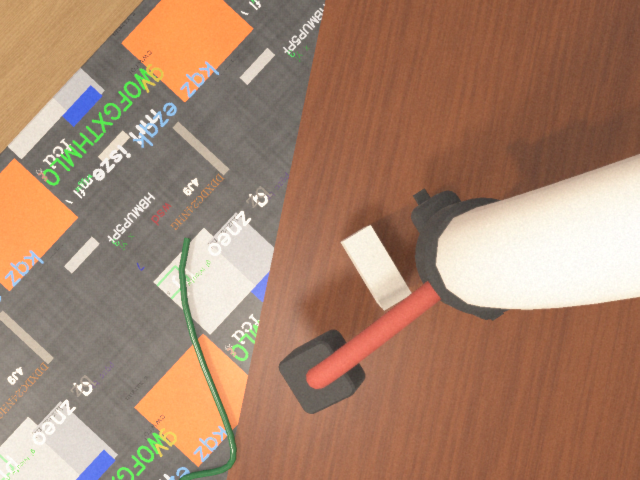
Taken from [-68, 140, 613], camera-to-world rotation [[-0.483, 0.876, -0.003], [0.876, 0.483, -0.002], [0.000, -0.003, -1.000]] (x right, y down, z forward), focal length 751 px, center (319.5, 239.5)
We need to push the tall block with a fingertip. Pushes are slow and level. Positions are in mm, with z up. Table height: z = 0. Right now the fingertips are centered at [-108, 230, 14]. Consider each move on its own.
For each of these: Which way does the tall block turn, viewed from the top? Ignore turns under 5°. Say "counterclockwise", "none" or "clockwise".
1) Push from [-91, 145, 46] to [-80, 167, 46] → none
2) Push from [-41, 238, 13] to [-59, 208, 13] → none
